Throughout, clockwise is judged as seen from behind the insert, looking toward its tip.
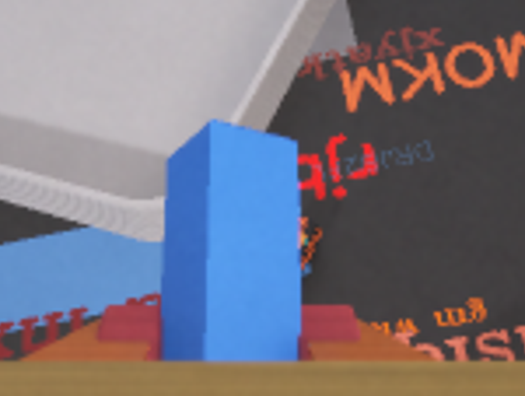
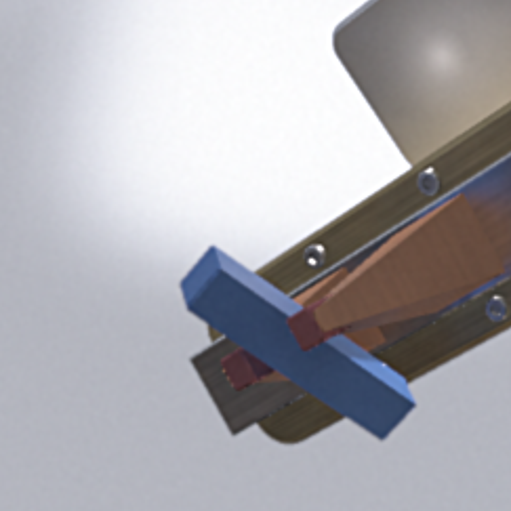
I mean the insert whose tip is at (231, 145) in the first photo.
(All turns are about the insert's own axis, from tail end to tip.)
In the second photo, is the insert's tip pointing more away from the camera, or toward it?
toward
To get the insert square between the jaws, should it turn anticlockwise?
yes
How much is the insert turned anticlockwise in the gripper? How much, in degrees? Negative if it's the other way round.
-28
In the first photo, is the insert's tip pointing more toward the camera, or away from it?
away
